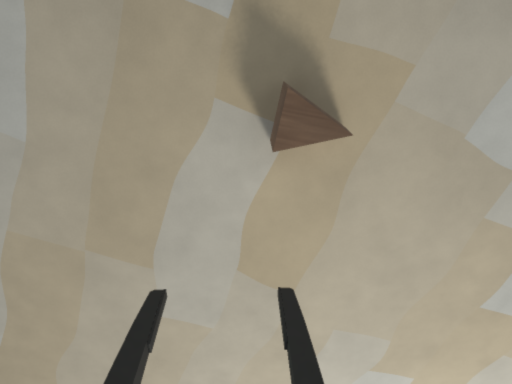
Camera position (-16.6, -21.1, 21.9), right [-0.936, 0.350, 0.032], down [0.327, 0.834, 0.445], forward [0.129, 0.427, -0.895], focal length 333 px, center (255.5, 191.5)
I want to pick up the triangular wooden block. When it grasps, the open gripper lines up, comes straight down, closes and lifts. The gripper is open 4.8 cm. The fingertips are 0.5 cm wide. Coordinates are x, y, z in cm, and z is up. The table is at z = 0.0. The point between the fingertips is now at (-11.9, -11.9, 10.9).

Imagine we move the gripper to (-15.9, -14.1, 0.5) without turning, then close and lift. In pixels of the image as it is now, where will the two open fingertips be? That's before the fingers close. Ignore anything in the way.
(237, 140) and (309, 140)

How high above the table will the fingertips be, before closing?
0.5 cm

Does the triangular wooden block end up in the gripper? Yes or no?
No

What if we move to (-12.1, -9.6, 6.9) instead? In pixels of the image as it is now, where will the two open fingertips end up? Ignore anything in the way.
(202, 270) and (286, 269)

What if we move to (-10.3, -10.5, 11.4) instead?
(145, 333) and (253, 331)
